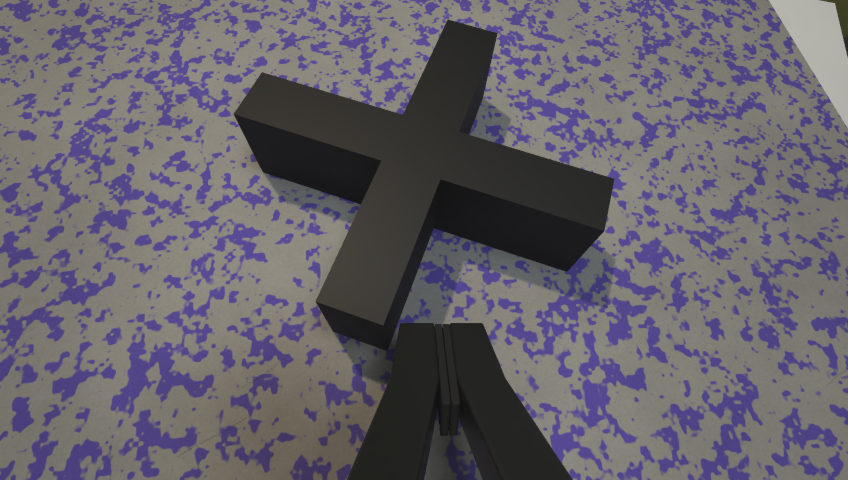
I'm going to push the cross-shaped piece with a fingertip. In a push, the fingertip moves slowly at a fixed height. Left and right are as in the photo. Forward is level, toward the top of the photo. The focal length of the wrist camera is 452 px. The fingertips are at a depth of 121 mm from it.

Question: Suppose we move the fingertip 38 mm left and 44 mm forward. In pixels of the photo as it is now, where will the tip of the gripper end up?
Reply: [316, 193]

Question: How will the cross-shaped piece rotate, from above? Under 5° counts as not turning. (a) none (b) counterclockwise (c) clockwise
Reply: c

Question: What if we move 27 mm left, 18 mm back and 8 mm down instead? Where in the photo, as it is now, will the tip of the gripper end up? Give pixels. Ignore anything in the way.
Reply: [338, 413]
